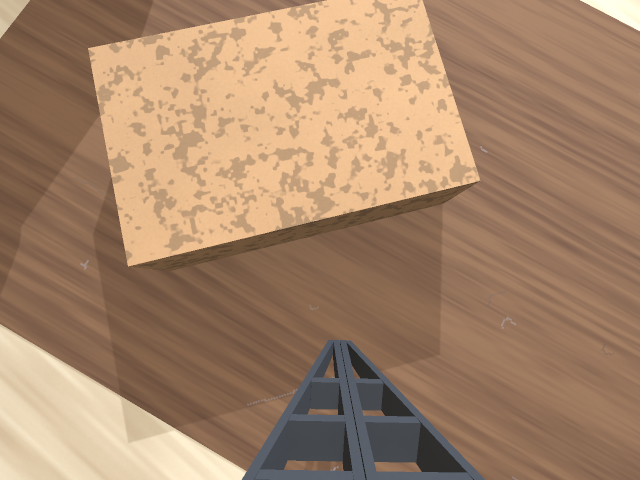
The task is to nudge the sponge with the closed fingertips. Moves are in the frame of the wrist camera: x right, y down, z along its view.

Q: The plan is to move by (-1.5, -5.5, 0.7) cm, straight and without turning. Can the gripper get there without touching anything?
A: No.
